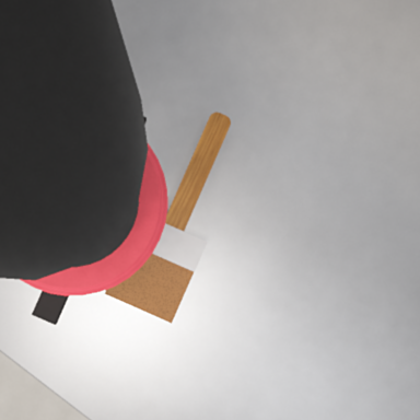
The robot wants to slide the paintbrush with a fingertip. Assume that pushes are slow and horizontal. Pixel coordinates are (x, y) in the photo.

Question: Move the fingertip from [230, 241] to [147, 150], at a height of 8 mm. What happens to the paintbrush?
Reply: It slides, and turns counterclockwise by about 35° (seen from above).
